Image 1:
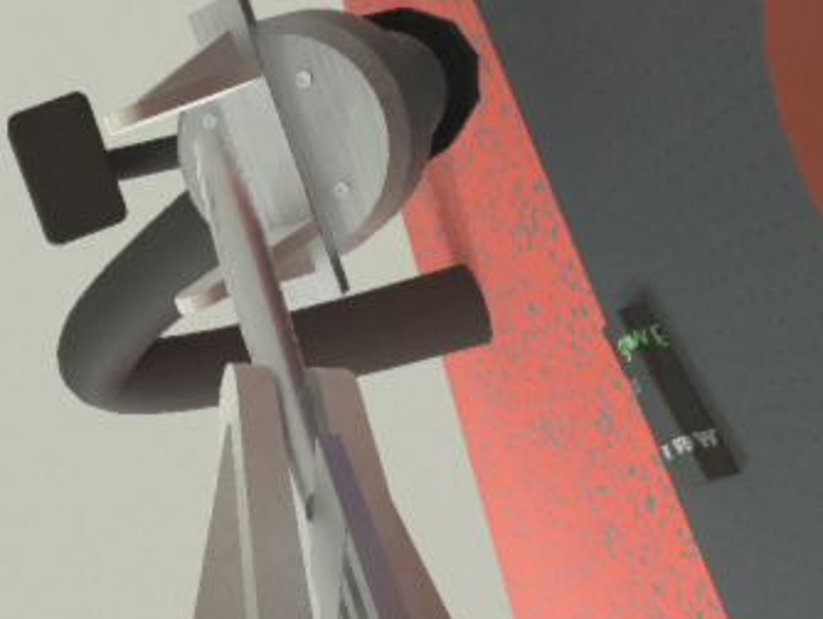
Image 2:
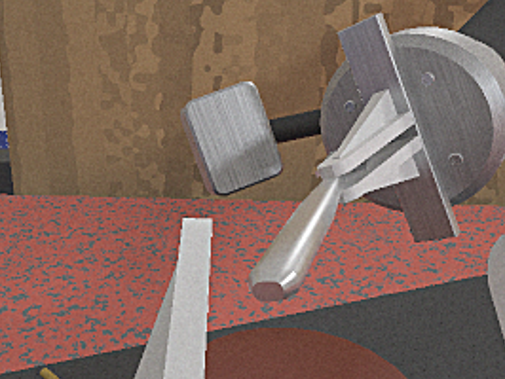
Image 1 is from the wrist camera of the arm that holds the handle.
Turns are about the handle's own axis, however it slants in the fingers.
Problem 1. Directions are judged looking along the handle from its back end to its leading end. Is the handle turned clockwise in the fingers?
no

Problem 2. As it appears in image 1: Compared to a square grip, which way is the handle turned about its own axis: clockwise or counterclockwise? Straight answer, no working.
counterclockwise
